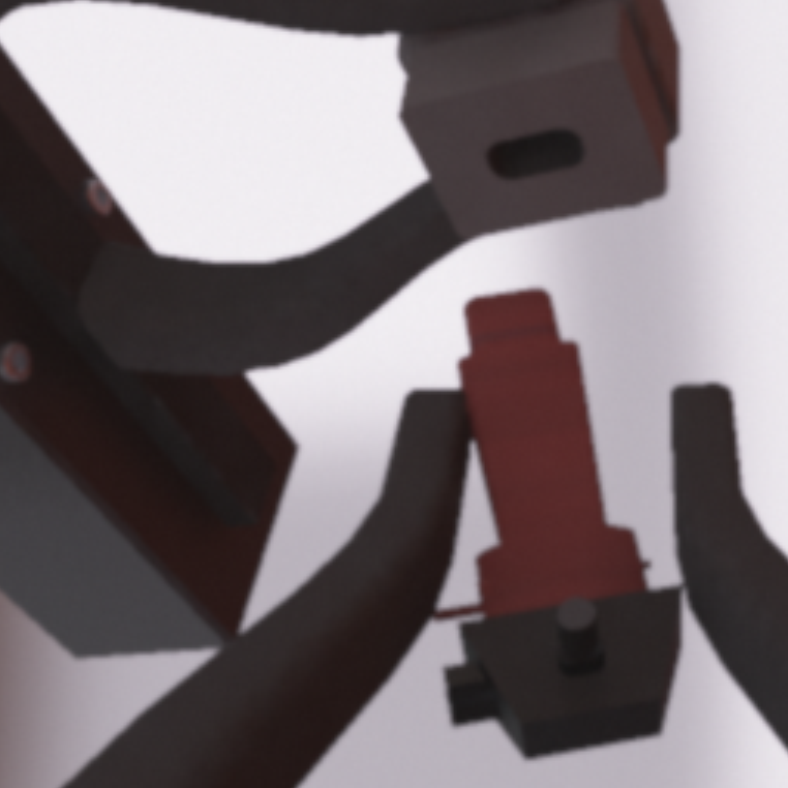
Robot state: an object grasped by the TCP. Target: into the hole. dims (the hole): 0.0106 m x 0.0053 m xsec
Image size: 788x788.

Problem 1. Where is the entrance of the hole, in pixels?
(535, 154)
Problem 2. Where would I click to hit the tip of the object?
(507, 304)
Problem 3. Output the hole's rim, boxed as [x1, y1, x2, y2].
[485, 128, 585, 180]
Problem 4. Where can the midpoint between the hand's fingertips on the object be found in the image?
(570, 413)
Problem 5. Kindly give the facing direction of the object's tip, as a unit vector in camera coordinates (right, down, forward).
[-0.20, -0.70, 0.68]
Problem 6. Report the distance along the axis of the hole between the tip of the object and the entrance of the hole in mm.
14.8 mm
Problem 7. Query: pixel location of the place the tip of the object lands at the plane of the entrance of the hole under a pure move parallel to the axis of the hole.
(517, 209)
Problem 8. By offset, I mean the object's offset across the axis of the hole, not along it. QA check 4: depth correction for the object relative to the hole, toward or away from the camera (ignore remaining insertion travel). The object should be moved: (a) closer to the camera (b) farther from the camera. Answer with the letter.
a
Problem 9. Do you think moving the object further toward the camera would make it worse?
No
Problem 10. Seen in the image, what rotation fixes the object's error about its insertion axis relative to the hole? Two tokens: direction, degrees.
anticlockwise 16
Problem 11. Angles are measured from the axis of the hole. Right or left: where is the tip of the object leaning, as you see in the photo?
left
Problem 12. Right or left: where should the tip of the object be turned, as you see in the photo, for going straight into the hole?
right
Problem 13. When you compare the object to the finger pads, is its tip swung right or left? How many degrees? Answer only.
Left, 11°
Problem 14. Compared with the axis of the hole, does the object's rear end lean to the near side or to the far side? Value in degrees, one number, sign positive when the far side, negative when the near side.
-5
